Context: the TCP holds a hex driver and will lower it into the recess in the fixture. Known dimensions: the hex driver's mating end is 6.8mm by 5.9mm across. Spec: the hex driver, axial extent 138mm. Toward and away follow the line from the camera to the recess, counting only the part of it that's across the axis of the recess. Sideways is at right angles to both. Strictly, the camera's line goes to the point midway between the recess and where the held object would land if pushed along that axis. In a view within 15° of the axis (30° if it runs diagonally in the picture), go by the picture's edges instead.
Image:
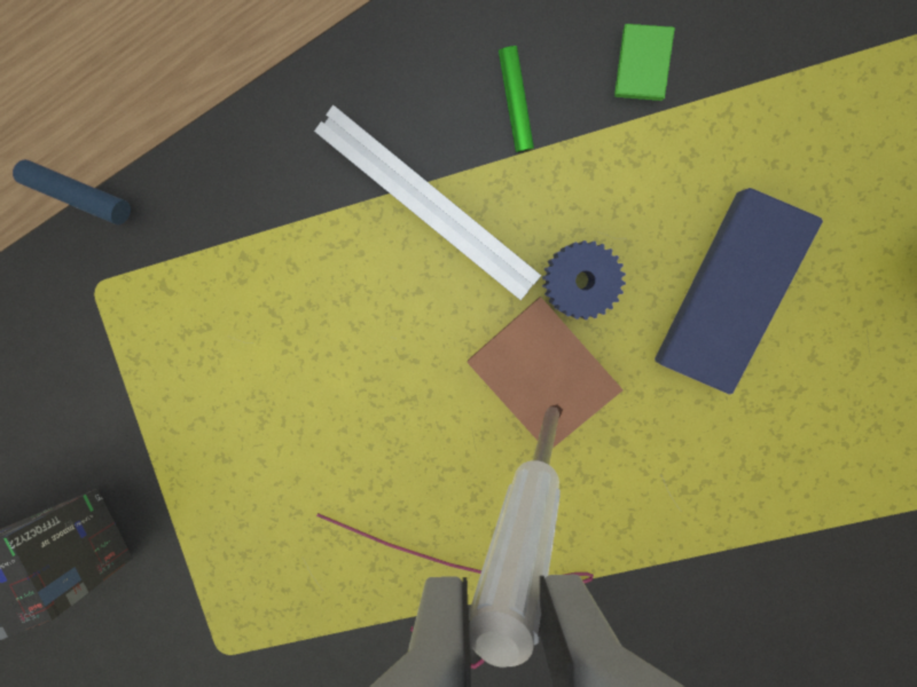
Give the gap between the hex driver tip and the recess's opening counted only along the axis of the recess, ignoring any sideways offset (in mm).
14.6
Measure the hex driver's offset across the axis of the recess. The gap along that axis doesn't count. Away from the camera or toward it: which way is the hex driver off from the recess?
toward
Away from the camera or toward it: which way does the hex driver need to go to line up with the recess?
away
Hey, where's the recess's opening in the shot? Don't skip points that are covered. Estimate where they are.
(555,411)
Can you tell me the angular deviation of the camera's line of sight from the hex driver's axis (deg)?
25
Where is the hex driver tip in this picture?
(552,412)
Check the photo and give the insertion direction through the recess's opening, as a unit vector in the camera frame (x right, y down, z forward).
[0.08, -0.12, 0.99]
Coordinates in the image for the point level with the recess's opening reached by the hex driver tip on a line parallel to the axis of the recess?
(549,405)
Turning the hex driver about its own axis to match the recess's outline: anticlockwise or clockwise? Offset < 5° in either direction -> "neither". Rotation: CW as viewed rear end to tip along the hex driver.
Anticlockwise
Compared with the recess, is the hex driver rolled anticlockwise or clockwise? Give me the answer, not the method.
Clockwise
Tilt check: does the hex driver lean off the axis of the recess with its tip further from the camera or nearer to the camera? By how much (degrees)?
5° nearer
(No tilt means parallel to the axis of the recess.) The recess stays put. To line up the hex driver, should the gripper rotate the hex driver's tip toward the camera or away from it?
Rotate the tip 5° away from the camera.
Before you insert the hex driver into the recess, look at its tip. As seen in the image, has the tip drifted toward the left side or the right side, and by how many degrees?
The right side, 14 degrees
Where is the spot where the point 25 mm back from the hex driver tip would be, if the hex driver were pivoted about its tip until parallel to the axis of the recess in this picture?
(558,426)
